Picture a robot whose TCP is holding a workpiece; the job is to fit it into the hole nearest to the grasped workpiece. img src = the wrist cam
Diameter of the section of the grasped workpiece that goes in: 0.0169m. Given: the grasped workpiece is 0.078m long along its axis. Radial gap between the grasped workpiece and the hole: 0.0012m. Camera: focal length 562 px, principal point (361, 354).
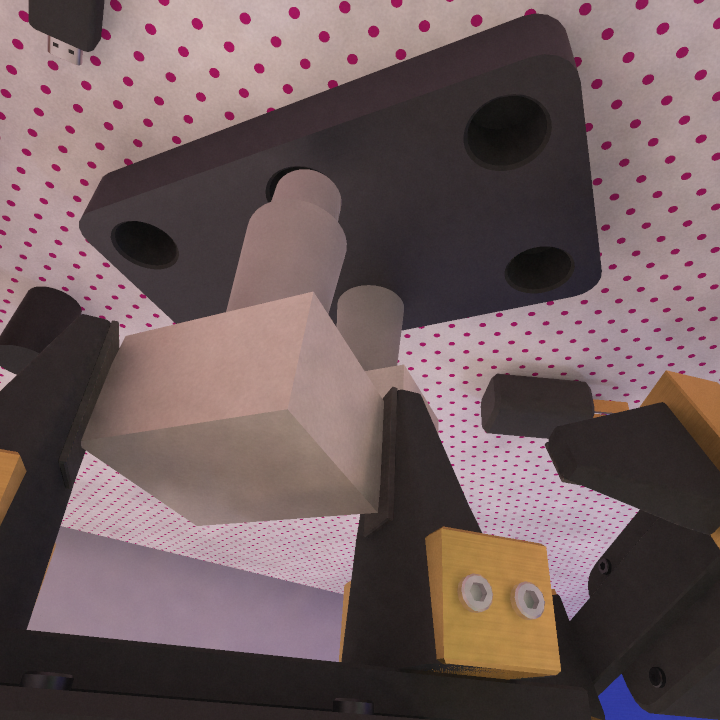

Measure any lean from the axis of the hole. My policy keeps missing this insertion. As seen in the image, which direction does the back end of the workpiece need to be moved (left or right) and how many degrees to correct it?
Right, 2.7 degrees
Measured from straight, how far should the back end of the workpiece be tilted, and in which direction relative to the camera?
3.5°, away from the camera
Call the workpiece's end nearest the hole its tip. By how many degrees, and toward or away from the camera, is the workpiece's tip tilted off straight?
3.5 degrees, away from the camera.
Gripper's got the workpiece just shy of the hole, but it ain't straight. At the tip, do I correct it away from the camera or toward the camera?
Toward
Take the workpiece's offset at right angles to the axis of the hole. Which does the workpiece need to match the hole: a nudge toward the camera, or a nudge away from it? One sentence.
It needs a nudge away from the camera.
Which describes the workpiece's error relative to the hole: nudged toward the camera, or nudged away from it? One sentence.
It's nudged toward the camera.
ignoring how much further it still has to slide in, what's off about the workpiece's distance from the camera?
it's too close
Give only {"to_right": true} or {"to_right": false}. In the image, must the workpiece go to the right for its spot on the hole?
{"to_right": false}
